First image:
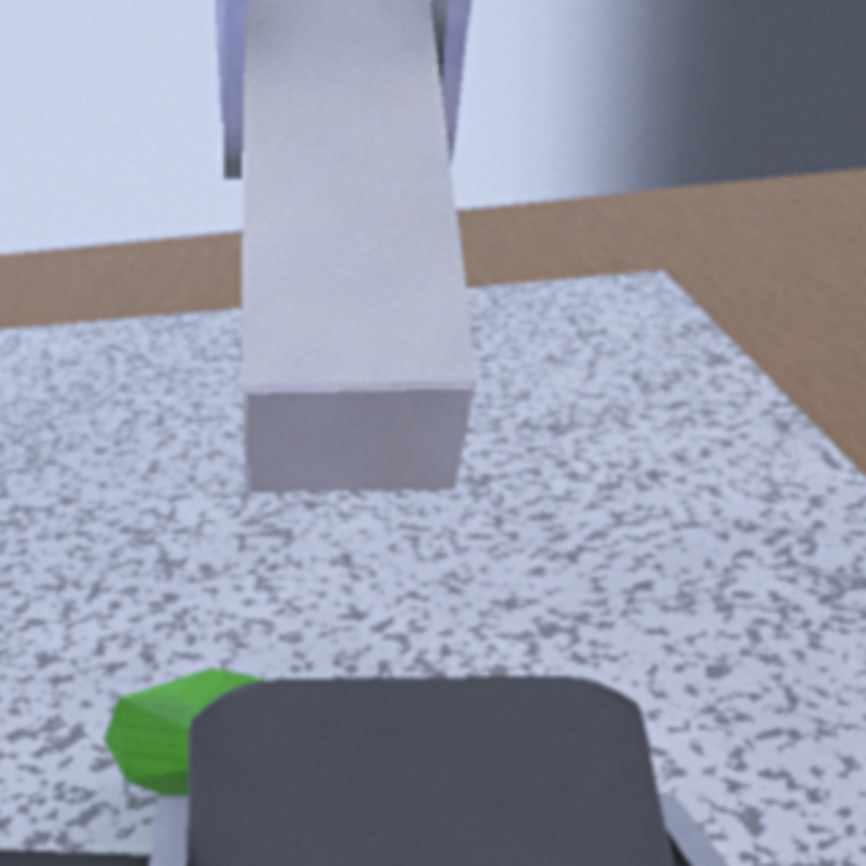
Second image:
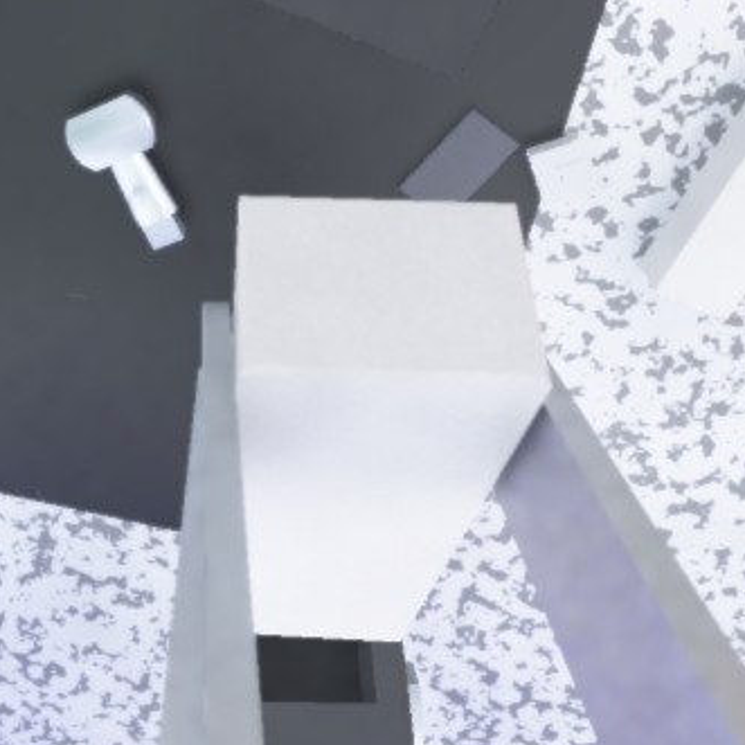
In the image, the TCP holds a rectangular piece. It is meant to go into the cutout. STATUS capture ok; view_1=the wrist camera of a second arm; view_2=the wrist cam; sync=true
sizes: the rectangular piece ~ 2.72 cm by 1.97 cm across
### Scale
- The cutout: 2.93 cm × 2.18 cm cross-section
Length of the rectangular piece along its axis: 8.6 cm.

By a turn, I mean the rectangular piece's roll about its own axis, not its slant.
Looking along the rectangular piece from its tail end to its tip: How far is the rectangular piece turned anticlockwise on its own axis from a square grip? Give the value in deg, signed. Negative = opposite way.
-2.6

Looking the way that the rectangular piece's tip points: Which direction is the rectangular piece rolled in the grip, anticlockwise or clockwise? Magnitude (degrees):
clockwise, 2.6°

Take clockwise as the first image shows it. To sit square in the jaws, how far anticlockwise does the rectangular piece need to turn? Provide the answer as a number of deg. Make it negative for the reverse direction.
-2.6

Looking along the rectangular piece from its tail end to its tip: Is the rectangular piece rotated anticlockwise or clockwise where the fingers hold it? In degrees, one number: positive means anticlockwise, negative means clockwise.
-2.6
